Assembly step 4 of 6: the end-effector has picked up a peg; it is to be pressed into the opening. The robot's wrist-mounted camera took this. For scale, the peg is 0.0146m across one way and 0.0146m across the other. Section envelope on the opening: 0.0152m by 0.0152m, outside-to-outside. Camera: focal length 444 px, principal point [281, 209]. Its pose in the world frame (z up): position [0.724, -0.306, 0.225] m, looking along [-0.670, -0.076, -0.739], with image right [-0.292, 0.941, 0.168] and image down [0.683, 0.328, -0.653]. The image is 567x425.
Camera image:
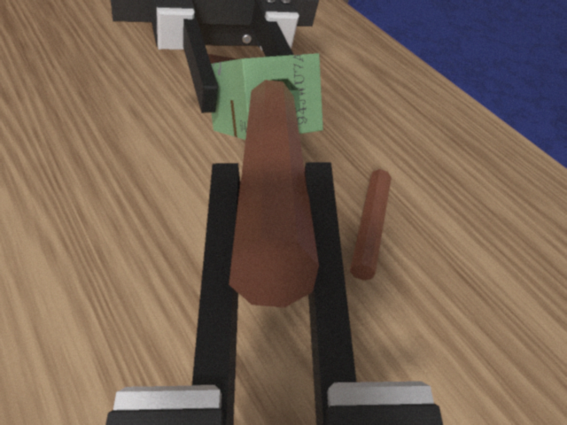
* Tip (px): [271, 101]
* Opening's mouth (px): [281, 101]
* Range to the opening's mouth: 16.5 cm
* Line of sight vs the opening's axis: 25 deg
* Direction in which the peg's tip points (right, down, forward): [-0.02, -0.53, 0.85]
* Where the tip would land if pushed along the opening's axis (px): [265, 101]
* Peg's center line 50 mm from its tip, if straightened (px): [353, 107]

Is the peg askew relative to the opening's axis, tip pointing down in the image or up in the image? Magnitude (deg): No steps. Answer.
Up, 18 deg

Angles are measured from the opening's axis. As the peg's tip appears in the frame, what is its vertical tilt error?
Tip tilted up

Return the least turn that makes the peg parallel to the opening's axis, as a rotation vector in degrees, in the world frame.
[-1, -20, 20]

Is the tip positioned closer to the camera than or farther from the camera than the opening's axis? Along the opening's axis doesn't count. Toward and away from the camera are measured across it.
Closer

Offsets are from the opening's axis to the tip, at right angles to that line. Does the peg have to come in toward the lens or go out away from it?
out

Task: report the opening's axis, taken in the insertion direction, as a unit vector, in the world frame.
[-0.63, -0.54, -0.56]

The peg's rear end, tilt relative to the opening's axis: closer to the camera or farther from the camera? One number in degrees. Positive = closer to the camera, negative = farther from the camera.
23
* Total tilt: 29 deg
